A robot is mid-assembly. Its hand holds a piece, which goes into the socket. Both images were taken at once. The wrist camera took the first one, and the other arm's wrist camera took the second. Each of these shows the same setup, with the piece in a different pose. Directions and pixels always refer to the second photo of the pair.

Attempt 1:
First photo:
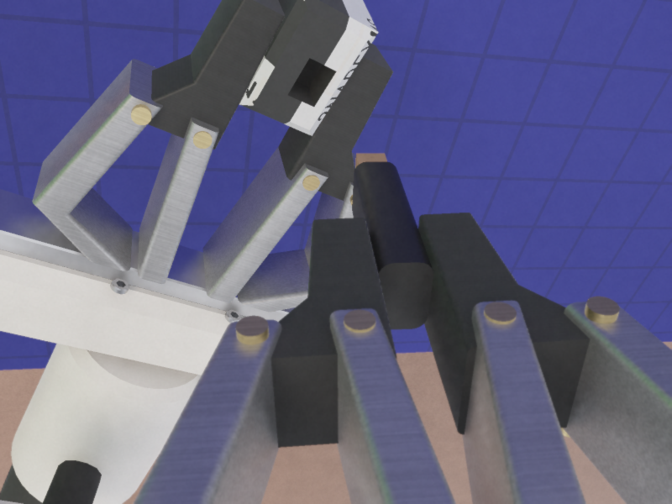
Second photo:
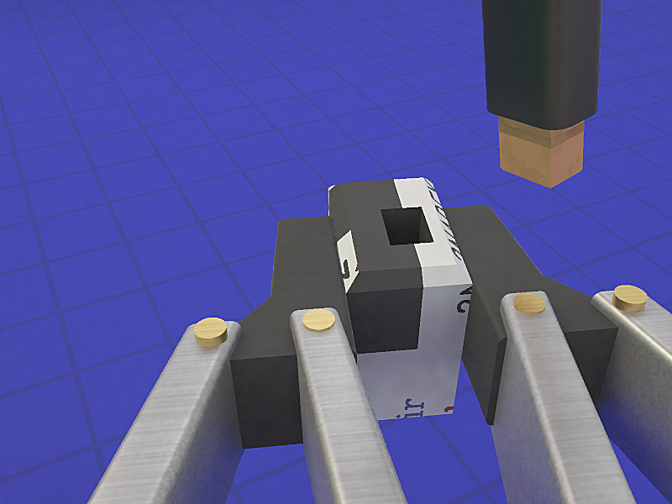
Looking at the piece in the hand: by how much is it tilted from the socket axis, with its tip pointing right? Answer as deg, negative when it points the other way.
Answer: 10
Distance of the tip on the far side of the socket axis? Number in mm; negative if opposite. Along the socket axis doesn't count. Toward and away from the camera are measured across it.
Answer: -1.7
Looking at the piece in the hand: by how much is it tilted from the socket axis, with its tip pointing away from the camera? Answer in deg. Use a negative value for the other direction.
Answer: -3
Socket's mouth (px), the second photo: x=406, y=225
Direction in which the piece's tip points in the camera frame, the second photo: [0.17, 0.82, 0.55]

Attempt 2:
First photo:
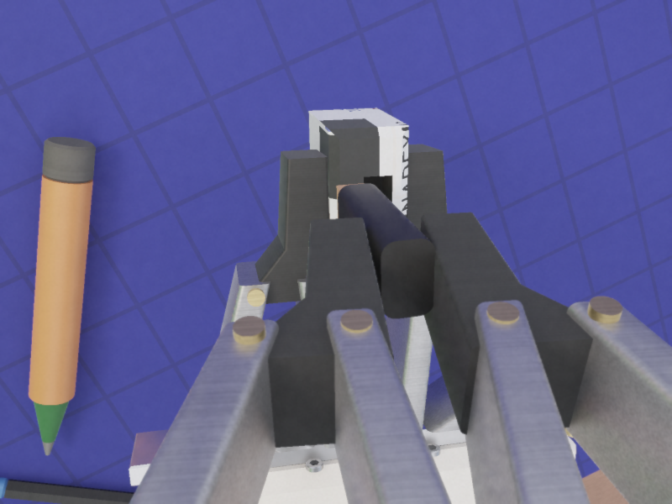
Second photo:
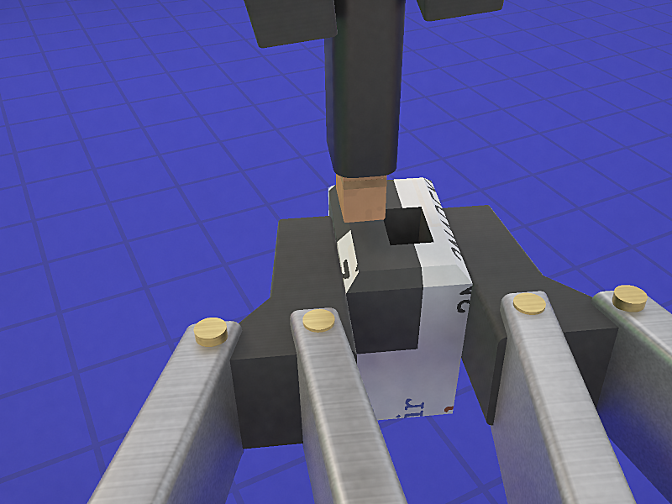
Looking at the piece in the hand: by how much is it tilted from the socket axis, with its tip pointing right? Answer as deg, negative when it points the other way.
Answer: 0
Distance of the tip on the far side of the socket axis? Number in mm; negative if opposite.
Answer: -1.4
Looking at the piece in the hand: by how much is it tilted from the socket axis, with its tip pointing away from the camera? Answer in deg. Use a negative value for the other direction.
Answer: 0
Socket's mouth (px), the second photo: x=406, y=225
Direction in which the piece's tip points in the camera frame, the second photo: [0.01, 0.78, 0.62]

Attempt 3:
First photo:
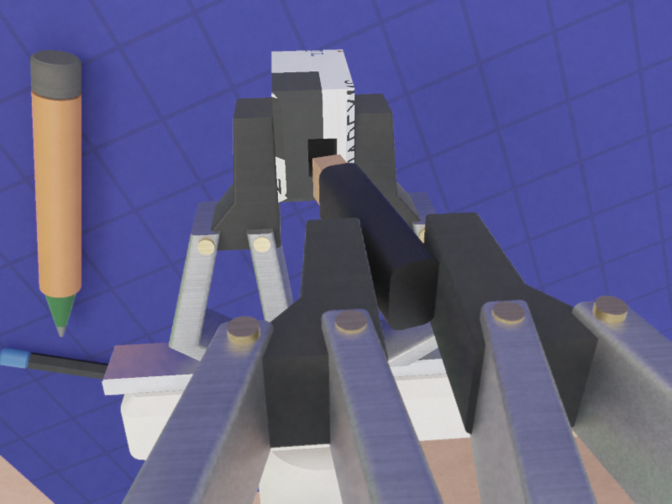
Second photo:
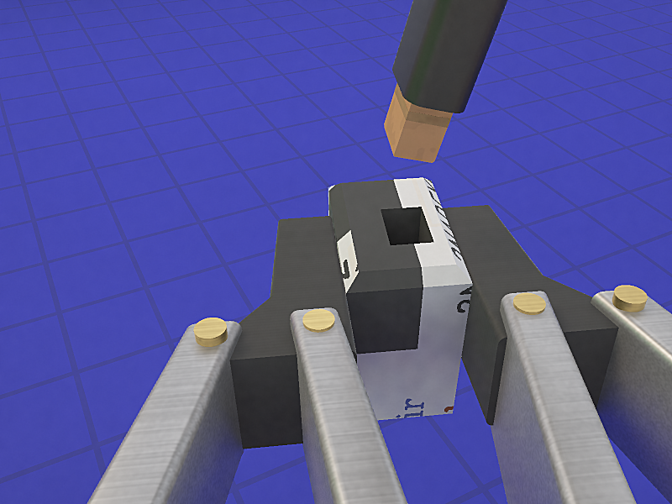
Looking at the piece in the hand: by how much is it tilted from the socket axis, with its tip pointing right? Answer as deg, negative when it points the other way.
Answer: -14
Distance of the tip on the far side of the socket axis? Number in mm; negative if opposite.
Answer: 2.3
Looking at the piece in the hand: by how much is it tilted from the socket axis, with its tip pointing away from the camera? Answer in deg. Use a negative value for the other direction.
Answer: -3
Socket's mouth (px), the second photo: x=406, y=225
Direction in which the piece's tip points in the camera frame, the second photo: [-0.24, 0.77, 0.59]

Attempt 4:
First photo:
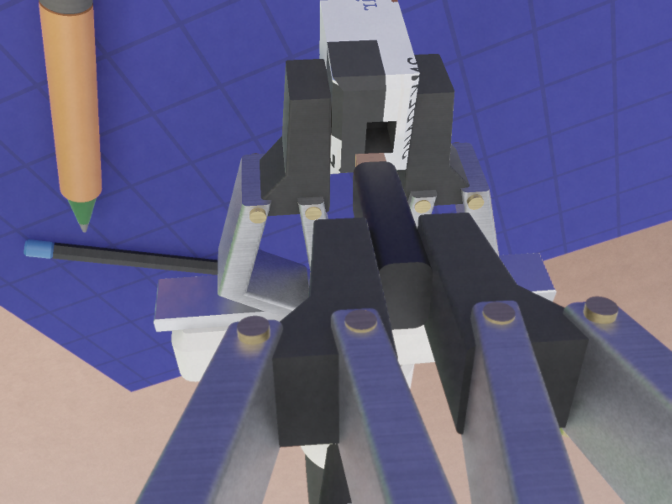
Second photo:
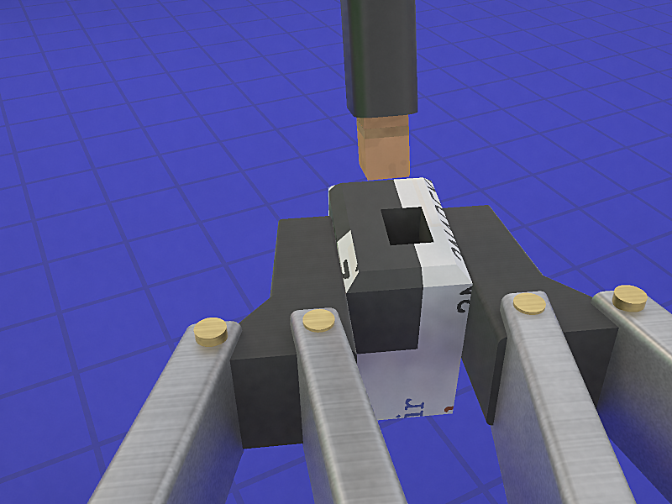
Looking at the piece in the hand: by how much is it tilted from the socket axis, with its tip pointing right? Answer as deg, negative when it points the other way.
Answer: 5
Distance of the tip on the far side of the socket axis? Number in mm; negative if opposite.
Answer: -1.2
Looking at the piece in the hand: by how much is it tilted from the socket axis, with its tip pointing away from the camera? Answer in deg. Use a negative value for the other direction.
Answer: -17
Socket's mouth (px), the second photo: x=406, y=225
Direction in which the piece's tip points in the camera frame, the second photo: [0.07, 0.93, 0.35]

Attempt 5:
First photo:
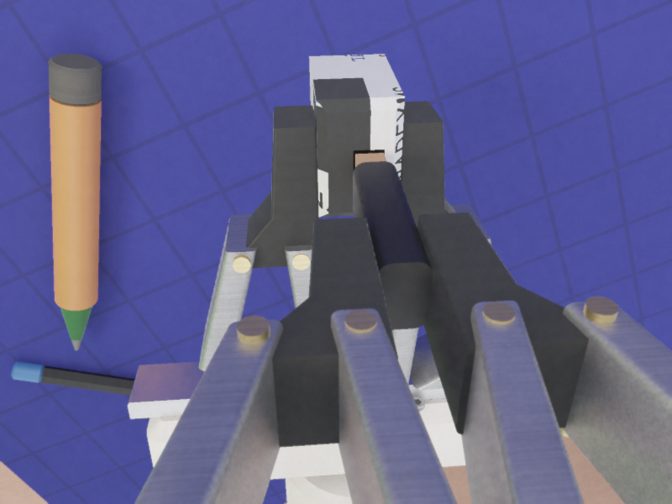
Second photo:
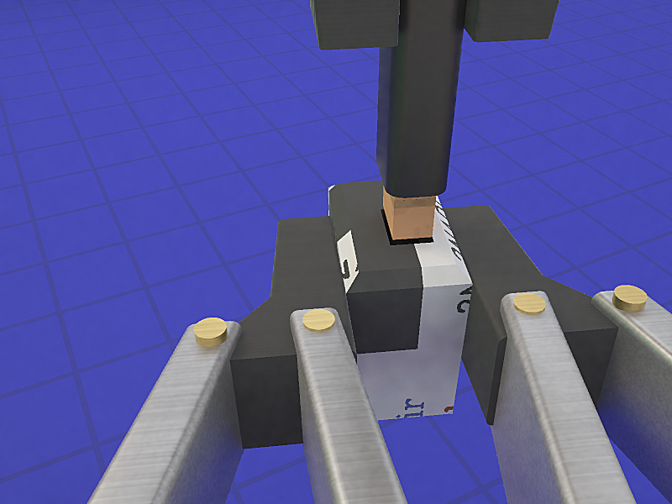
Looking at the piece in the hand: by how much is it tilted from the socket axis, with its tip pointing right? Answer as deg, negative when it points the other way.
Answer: 0
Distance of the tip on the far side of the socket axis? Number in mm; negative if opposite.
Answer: 0.0
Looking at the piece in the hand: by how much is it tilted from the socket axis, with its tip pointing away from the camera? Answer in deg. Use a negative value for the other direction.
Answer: 0
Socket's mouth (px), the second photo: x=406, y=225
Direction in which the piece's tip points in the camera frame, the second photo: [0.01, 0.78, 0.62]
